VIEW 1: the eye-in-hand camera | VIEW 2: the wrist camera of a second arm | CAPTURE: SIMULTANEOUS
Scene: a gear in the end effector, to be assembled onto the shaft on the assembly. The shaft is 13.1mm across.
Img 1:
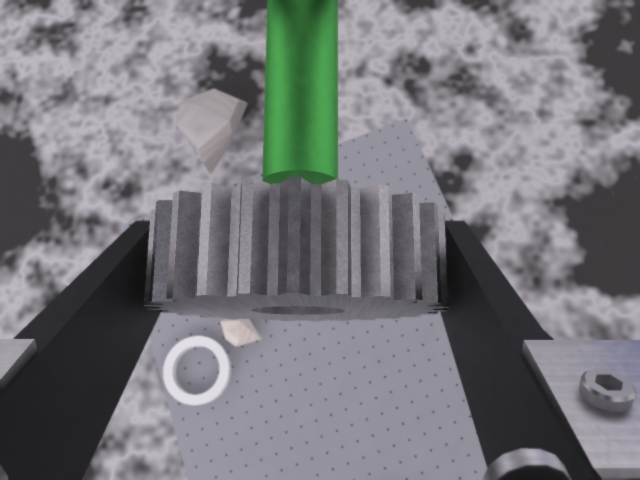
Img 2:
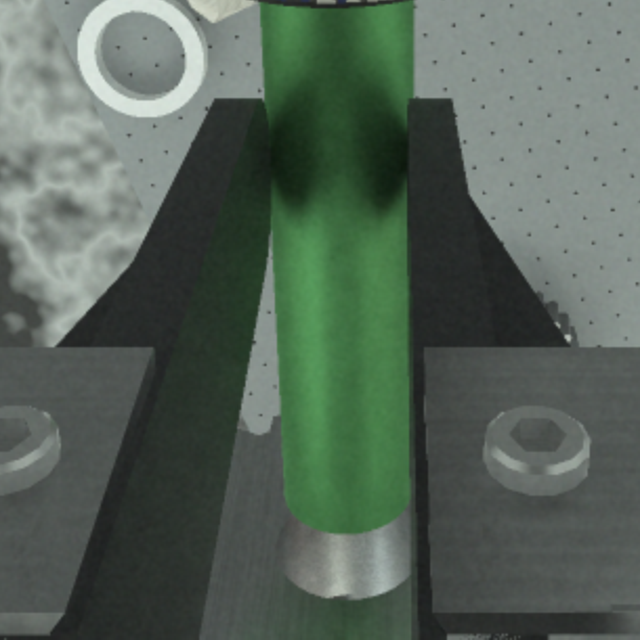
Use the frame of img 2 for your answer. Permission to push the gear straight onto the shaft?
Yes. It's lined up and straight, so guide it straight on.
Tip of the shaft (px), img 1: [300, 183]
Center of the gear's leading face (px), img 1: [299, 224]
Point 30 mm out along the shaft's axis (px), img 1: [297, 360]
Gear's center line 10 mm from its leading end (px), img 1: [298, 282]
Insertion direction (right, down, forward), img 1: [0.00, -0.98, 0.21]
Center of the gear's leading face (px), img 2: [349, 544]
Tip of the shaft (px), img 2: [348, 489]
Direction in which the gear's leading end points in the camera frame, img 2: [0.00, -0.92, -0.40]
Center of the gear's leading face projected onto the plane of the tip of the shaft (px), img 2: [348, 489]
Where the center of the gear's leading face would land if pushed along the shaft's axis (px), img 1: [300, 183]
